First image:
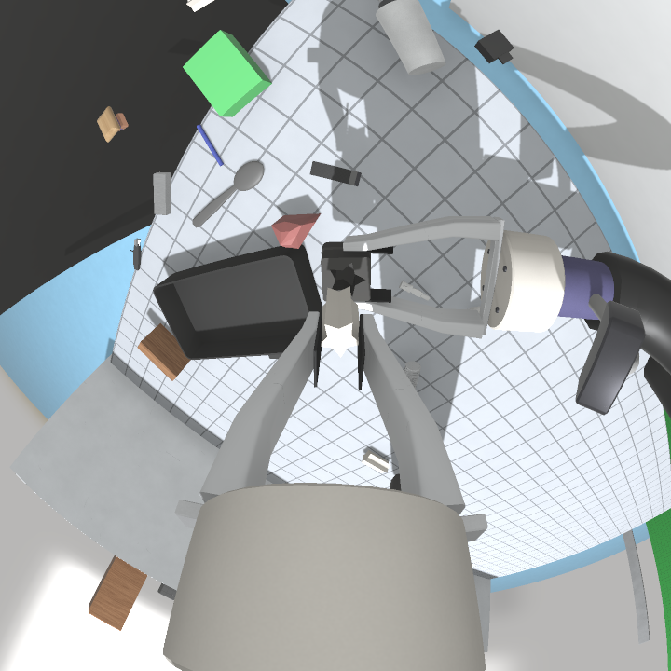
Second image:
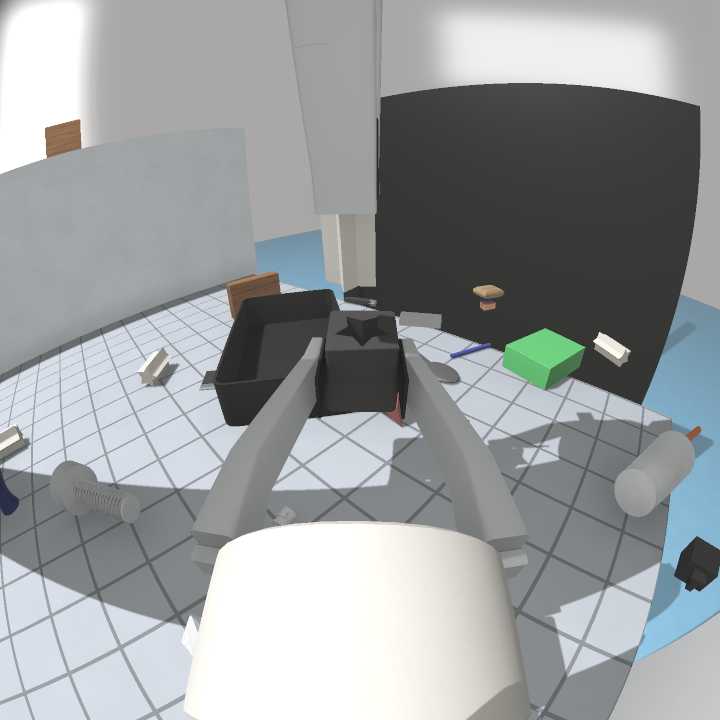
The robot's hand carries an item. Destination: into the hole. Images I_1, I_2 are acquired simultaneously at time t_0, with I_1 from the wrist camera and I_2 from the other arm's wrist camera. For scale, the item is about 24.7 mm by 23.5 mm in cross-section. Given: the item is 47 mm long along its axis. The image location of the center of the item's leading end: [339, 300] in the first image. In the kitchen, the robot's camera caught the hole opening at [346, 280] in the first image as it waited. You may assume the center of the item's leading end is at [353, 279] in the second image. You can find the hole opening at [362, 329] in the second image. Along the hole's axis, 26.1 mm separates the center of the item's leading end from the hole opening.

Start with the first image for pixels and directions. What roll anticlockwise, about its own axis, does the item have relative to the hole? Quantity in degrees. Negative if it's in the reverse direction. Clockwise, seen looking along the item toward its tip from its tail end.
-17
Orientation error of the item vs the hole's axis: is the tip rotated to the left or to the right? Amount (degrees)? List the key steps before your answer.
Tip at [339, 300]
30 mm back along its center line: [339, 323]
If it were straight, that would be at [338, 322]
The difference has a component of 1.3 px to the right
At about 1.65 px/mm, that's 1.3 / 1.65 = 0.8 mm
Its tail end leans asin(0.8 / 30) = 2° that way, so its tip points to the left
Answer: Left, 2°
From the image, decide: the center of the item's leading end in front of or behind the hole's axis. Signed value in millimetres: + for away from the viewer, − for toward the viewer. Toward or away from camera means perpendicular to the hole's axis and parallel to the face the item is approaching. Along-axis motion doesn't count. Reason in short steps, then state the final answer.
The first image: tip at [339, 300], hole at [346, 280]
The second image: tip at [353, 279], hole at [362, 329]
Let g be the gap along the axis, d the offset away from the first image's camera, and s the offset to the right in the first image
s ≈ -4.0 mm
In the first image it looks 14.3 mm out along the axis: 0.37 g + 0.93 d + 0.02 s = 14.3
In the second image it looks 23.9 mm out along the axis: 0.82 g + 0.04 d - 0.57 s = 23.9
Solving: g = 26.1 mm, d = 5.1 mm
Answer: 5.1
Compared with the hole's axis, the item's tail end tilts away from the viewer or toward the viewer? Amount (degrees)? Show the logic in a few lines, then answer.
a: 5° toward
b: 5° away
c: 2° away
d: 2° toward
If it were straight, the item would be seen about 26° from end-on
It's seen about 28° from end-on
Its tail end leans 28 - 26 = 2° away from the viewer, so its tip points toward the viewer
Answer: c
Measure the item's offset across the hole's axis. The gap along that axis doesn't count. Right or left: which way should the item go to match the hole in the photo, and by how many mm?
Right, 4.0 mm
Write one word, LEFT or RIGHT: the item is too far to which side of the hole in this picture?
LEFT
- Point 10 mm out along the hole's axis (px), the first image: [346, 285]
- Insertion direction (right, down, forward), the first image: [0.04, -0.53, 0.85]
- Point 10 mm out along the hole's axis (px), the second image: [362, 312]
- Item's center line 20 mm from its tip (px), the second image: [351, 241]
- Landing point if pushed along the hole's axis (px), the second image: [353, 324]
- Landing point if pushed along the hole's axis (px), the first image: [340, 285]
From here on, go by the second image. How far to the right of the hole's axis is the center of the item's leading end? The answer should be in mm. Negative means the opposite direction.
-4.7
